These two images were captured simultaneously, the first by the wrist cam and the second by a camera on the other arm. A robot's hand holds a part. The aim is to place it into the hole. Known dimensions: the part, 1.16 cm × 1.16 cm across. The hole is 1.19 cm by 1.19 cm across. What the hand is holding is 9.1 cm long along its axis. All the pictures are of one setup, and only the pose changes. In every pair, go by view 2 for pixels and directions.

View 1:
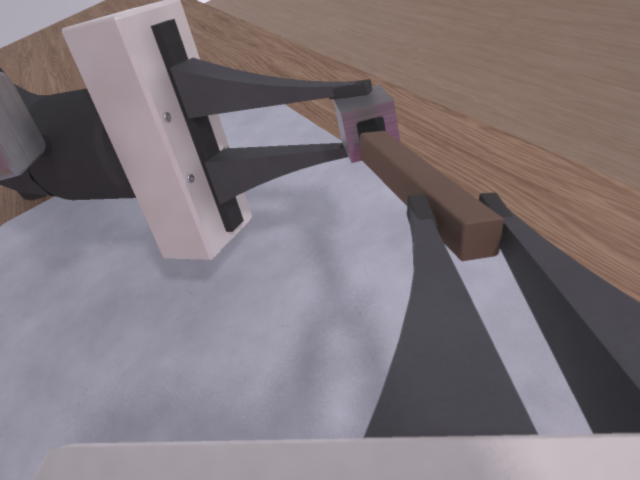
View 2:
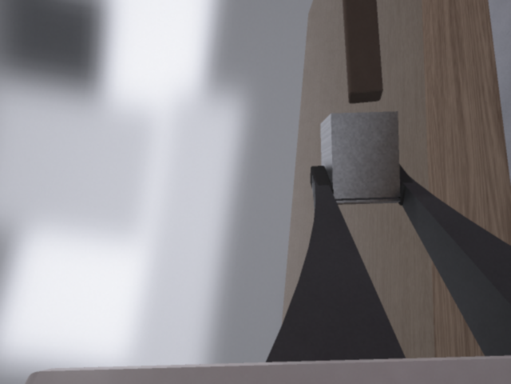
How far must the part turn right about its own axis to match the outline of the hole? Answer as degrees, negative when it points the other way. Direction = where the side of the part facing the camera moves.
11
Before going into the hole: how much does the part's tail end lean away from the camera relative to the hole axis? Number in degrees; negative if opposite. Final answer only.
8
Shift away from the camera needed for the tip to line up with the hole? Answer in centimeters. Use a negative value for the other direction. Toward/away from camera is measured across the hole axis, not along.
0.1
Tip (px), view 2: (365, 97)

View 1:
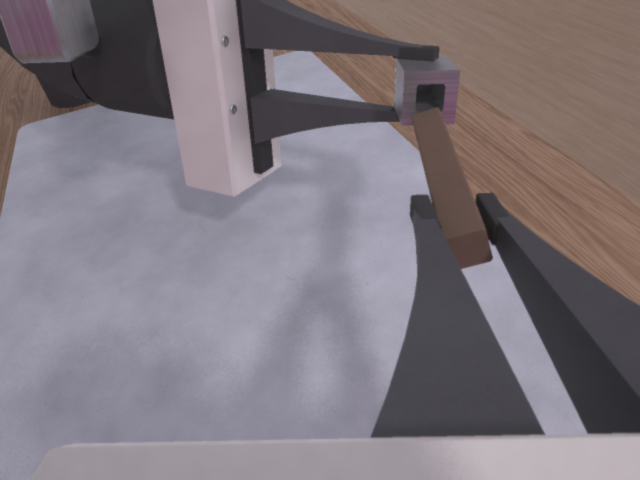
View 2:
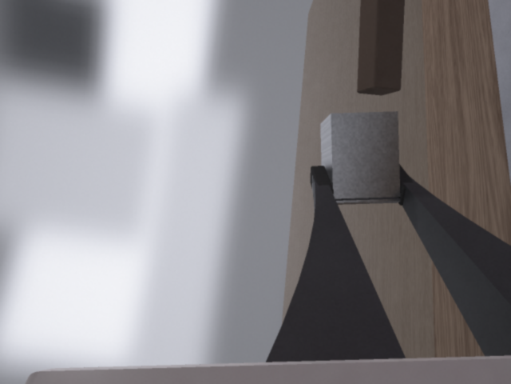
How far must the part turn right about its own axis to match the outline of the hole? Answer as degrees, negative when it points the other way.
-20
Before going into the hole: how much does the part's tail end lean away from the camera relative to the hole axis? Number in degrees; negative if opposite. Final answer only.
-2
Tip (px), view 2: (378, 91)

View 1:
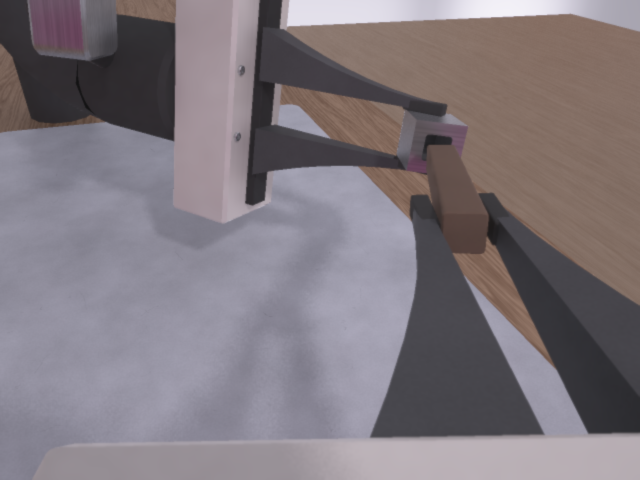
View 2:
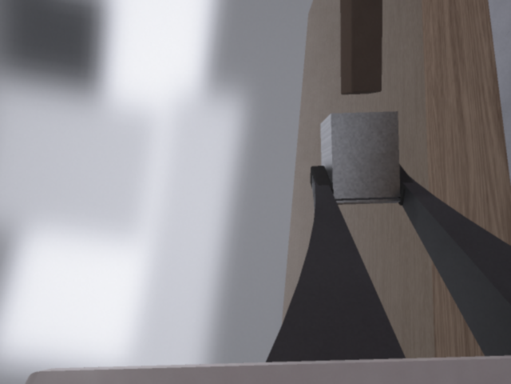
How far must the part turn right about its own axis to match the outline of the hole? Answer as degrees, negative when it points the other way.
-9
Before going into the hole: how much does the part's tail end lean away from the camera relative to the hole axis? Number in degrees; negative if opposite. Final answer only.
-9
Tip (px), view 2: (360, 93)
